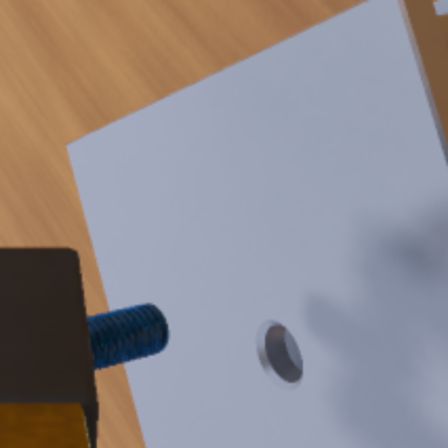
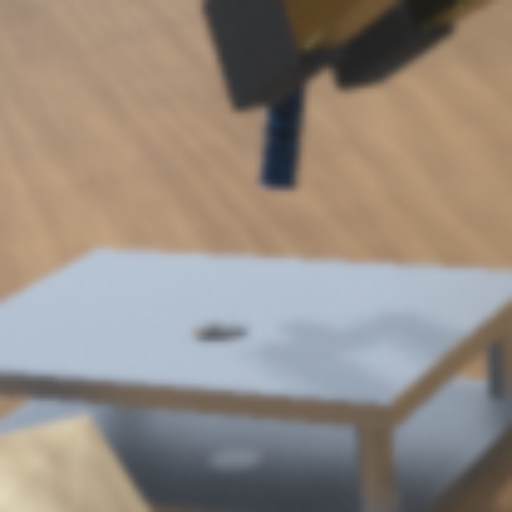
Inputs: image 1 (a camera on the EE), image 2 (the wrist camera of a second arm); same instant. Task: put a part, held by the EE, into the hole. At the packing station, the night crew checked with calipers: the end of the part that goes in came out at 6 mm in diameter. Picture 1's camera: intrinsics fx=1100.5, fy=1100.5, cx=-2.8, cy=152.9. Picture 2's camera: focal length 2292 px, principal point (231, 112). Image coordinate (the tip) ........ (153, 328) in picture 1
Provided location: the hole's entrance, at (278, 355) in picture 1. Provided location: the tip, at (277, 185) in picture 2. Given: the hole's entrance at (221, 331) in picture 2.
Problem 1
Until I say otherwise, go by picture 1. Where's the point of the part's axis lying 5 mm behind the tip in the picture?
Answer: (119, 336)

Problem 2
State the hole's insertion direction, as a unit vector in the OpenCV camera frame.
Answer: [0.90, -0.19, 0.39]

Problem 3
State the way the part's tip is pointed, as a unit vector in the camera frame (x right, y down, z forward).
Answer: [0.83, -0.10, 0.54]

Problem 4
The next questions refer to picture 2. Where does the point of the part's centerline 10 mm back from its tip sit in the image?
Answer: (284, 120)

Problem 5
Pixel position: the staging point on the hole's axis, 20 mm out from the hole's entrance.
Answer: (209, 200)

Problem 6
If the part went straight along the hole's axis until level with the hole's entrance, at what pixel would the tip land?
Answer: (289, 316)

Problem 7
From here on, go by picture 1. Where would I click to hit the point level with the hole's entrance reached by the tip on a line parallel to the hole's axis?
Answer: (294, 286)

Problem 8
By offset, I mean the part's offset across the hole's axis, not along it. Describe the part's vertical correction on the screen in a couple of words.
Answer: Move it down

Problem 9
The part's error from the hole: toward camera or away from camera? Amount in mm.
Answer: Toward camera, 8.0 mm.

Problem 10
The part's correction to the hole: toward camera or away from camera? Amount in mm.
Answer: Away from camera, 8.0 mm.

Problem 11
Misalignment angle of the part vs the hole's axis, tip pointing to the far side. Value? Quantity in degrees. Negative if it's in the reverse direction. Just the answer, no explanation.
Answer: +10

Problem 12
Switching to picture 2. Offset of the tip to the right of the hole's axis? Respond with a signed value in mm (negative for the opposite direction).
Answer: +10.1
